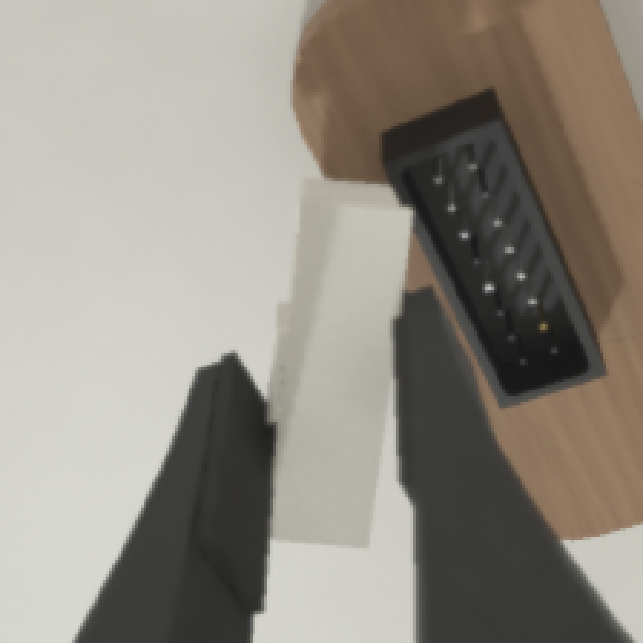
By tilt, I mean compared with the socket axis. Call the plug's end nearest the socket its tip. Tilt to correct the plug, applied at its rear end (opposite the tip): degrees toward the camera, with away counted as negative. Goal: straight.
-19°
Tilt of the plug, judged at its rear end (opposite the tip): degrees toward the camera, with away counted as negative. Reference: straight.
19°
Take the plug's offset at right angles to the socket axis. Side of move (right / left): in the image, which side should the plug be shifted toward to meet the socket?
Right
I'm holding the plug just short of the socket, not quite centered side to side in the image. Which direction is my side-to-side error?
Leftward.
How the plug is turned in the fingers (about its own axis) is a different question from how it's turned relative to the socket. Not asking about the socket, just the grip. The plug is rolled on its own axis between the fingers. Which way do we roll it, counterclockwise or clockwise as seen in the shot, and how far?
Counterclockwise, 29°
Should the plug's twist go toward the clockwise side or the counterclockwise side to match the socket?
counterclockwise
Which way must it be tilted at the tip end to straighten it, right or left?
right
